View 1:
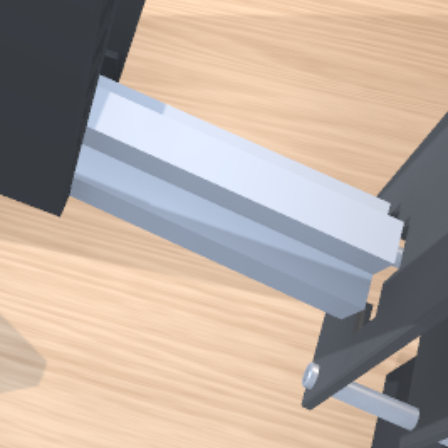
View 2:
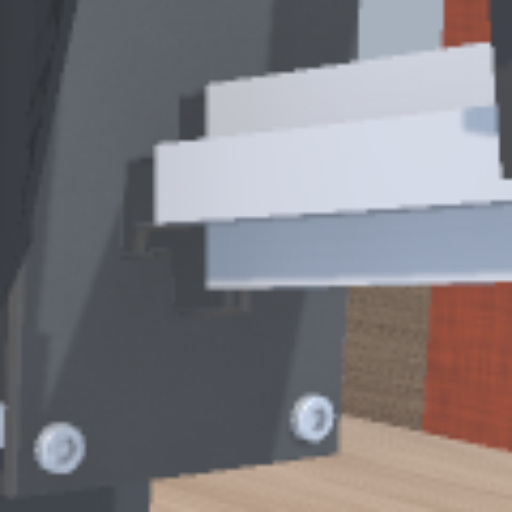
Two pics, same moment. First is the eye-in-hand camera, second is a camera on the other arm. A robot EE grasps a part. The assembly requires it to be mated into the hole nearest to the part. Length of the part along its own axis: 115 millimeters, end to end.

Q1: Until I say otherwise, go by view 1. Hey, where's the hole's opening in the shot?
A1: [376, 268]

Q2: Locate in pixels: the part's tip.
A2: [365, 261]

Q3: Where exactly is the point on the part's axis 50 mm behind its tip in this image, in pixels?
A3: [133, 156]

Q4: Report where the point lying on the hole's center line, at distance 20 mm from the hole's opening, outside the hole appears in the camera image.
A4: [279, 231]

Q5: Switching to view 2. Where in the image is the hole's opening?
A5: [214, 206]

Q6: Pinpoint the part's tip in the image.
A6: [236, 187]

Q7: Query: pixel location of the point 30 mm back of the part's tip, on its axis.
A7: [416, 172]

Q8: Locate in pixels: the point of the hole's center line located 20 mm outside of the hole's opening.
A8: [324, 226]

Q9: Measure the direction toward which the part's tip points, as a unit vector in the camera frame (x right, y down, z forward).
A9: [-0.55, 0.13, 0.83]

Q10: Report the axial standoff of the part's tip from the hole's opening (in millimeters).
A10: 3.0 mm

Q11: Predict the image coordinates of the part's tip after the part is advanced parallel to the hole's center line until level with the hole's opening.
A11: [220, 184]

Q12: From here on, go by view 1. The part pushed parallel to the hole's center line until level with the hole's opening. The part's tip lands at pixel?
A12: [381, 266]

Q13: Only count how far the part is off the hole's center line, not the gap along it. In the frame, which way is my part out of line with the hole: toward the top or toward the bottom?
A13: top

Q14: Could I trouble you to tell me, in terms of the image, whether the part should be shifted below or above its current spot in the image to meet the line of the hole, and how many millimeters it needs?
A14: Below, 0.6 mm

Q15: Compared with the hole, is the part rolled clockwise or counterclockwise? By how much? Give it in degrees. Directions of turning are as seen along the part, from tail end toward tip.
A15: clockwise, 4 degrees

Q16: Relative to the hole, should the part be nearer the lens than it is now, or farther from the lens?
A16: Farther

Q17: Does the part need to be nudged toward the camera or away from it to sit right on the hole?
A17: Away from it

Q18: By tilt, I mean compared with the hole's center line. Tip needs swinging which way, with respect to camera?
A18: Toward the camera.

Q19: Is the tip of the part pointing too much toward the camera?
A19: No

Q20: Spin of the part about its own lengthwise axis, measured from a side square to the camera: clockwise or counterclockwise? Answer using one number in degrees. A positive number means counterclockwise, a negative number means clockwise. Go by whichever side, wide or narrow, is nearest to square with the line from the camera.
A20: 28

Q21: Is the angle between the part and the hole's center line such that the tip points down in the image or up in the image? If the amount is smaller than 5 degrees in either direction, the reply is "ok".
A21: ok

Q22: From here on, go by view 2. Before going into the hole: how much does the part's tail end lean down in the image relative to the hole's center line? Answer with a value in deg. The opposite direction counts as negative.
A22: -9

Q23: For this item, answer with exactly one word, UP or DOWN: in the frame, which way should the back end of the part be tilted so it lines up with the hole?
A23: DOWN
